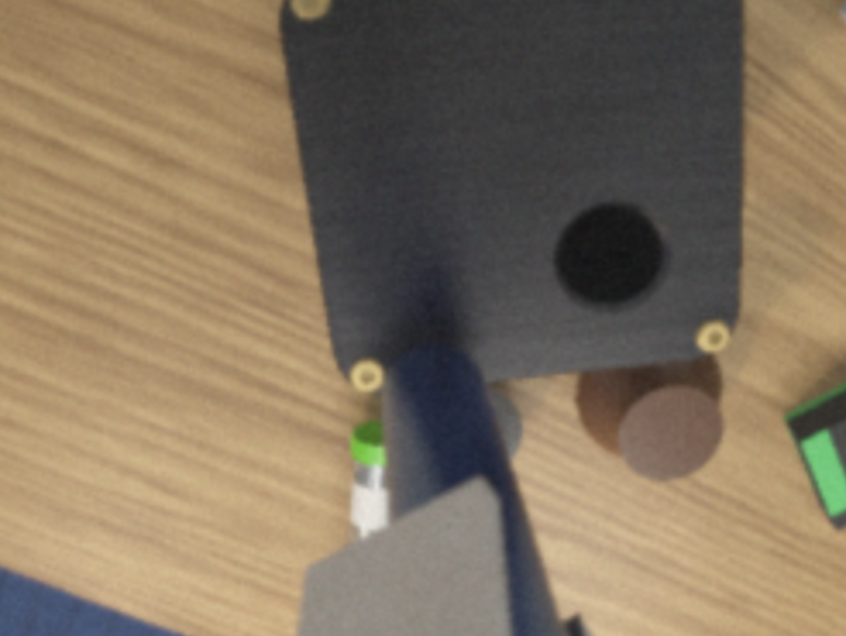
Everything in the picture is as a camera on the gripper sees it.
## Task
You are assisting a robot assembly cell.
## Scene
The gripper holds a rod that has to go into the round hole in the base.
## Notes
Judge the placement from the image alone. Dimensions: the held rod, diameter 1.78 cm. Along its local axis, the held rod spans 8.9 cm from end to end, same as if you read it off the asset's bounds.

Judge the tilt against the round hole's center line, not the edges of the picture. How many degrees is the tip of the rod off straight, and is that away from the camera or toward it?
6.6°, away from the camera
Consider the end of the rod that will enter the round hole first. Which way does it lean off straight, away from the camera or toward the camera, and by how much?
Away from the camera, 6.6°
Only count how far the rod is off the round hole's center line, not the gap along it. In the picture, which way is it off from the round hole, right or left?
left
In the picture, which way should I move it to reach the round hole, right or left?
right
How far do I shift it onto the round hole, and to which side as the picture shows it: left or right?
36.0 mm to the right
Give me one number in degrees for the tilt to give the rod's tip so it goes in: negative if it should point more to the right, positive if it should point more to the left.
-2.4°
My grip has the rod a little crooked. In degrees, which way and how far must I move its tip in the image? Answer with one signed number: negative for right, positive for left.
-2.4°
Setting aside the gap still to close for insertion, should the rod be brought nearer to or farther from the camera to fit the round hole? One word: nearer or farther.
nearer
